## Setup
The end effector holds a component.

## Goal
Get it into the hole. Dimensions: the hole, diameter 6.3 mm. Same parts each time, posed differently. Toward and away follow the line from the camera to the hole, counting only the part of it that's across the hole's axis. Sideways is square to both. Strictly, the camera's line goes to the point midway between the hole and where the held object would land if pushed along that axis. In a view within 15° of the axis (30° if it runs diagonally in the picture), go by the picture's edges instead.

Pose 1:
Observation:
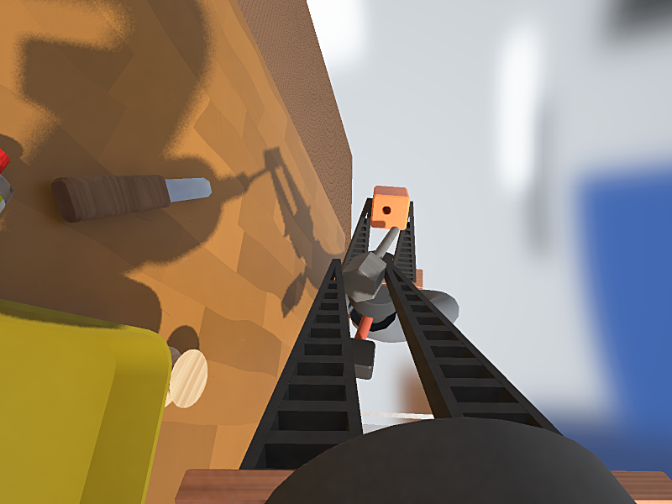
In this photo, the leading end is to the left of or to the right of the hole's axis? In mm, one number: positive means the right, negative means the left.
5
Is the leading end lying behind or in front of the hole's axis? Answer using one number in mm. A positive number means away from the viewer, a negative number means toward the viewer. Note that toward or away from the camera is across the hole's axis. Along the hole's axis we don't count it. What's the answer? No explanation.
11
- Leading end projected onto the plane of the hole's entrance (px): x=394, y=224

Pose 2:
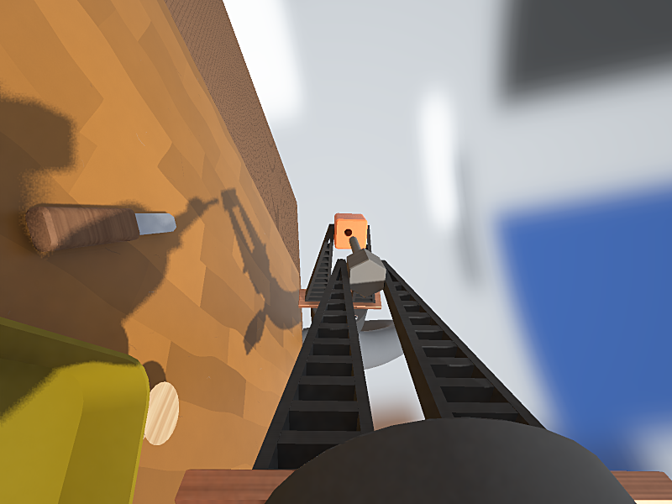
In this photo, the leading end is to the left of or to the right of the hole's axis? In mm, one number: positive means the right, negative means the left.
1
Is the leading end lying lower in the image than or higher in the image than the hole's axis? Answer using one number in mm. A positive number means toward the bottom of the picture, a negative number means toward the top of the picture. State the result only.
-1
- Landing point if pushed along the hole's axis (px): x=349, y=230

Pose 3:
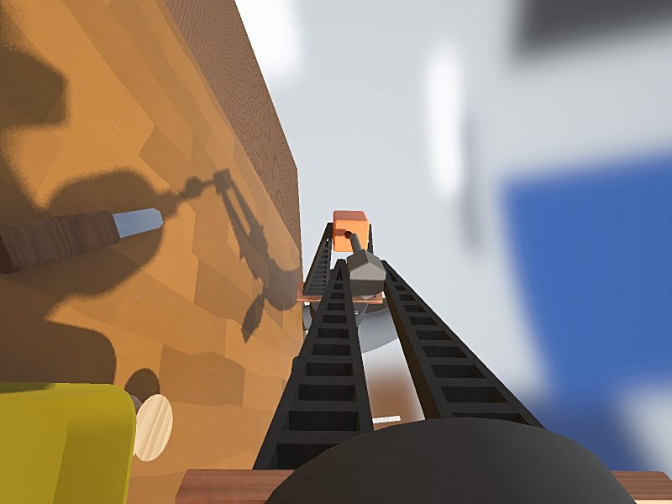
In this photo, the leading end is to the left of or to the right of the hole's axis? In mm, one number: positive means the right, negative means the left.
3
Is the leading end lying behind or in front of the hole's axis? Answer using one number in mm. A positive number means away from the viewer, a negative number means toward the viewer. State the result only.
-1
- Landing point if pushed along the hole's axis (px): x=352, y=232

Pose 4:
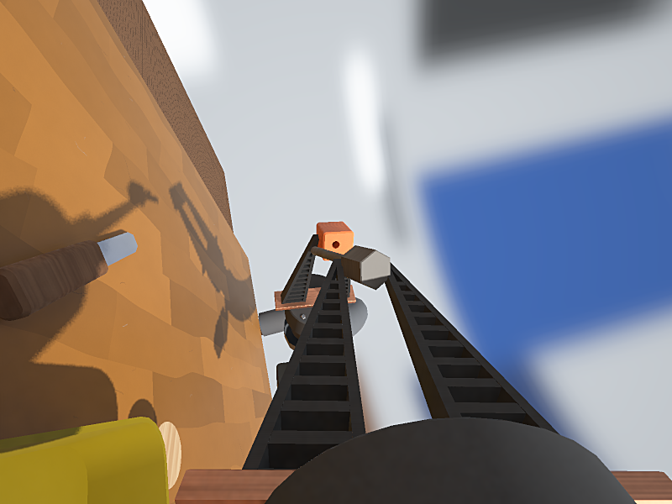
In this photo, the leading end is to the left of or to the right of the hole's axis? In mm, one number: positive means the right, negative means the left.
-23
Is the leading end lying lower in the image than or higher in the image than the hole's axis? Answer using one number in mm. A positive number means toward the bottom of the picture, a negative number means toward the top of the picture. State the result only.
-9
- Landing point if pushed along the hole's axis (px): x=307, y=236

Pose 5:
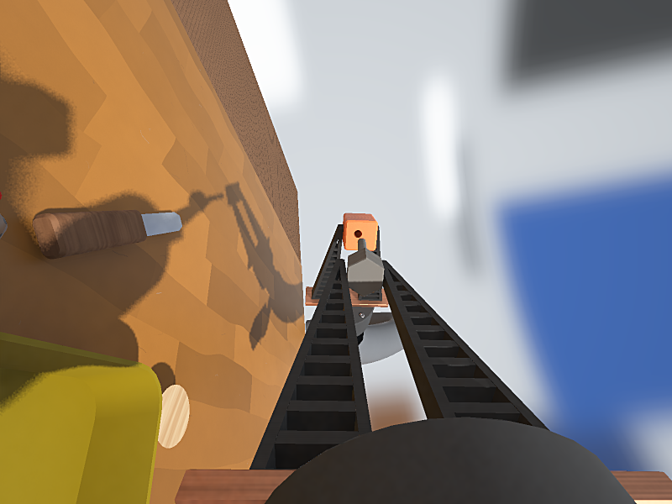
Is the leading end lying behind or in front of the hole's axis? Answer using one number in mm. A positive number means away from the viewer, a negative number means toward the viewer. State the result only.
-1
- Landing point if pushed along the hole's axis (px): x=357, y=232

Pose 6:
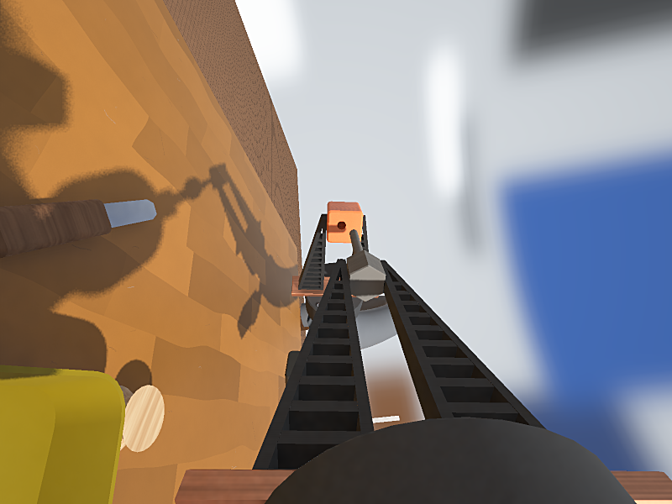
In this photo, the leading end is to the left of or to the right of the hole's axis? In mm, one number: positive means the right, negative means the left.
7
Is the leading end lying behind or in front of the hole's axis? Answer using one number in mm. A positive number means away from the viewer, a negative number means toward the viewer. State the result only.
4
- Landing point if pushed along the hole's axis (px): x=352, y=228
